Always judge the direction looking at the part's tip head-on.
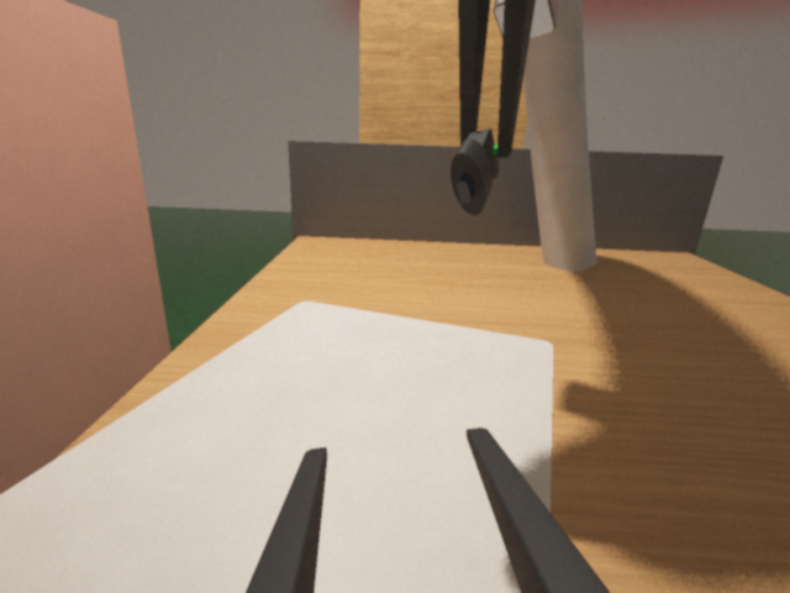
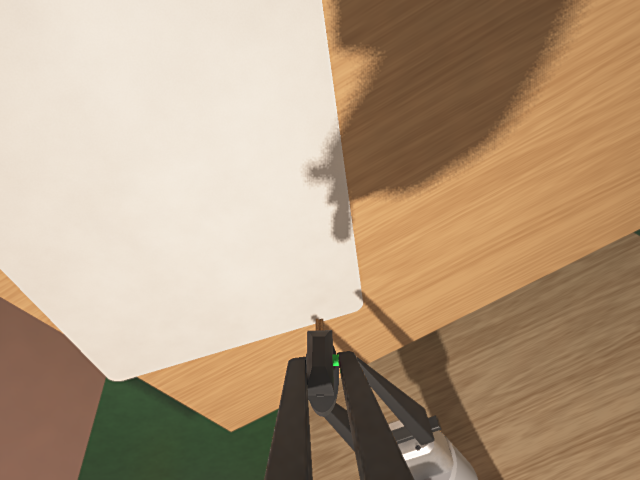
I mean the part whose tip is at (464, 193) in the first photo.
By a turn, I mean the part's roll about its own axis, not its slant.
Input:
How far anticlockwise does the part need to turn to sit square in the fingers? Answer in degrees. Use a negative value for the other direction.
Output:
-6
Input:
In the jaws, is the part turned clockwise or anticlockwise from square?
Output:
anticlockwise
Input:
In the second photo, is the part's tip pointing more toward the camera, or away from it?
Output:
away
